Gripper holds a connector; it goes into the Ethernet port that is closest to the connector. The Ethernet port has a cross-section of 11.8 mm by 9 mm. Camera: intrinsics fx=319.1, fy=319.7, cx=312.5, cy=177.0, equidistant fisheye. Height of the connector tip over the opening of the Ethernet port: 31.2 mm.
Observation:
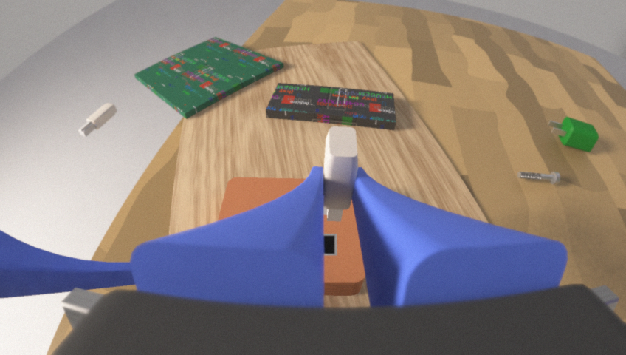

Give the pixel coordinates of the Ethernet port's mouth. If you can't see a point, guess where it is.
[328, 244]
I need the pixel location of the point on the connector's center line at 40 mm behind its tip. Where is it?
[341, 154]
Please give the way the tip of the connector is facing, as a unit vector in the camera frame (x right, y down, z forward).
[-0.02, 0.62, 0.79]
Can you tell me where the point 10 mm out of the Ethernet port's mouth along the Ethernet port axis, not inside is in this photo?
[329, 234]
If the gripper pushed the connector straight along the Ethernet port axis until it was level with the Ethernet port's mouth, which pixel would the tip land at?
[330, 244]
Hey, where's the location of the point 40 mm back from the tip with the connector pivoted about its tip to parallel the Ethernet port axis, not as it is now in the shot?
[338, 148]
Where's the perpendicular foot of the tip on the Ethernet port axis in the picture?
[331, 210]
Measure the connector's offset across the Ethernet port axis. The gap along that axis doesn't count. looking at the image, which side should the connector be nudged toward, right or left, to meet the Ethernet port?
left
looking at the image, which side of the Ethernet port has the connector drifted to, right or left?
right
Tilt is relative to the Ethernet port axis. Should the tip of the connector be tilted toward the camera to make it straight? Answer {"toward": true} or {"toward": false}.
{"toward": true}
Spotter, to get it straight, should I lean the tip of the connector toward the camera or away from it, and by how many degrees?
Toward the camera, 5°
